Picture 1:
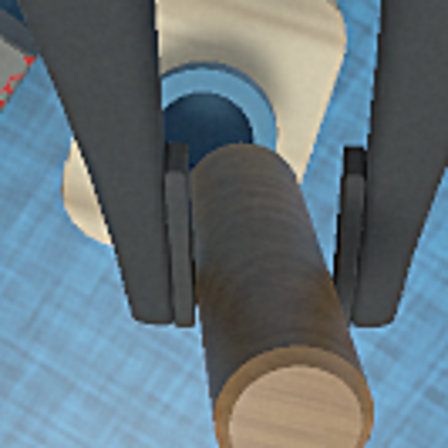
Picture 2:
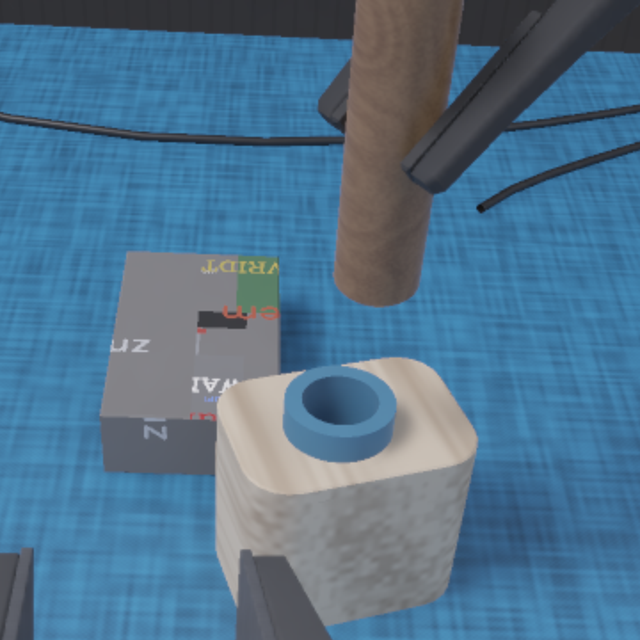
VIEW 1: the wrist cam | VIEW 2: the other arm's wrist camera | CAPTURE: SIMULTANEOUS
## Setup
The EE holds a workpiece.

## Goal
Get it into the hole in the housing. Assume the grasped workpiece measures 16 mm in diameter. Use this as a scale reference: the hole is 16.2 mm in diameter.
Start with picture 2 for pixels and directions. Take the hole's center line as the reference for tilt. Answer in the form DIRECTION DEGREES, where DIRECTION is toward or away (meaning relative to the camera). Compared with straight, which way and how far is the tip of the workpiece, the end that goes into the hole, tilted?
away 7

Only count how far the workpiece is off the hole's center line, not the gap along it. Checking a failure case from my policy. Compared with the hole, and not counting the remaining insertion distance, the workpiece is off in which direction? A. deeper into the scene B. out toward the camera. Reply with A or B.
B

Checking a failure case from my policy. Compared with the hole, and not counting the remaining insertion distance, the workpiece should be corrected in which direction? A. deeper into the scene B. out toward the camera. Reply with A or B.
A

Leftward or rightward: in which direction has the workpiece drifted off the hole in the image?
Rightward
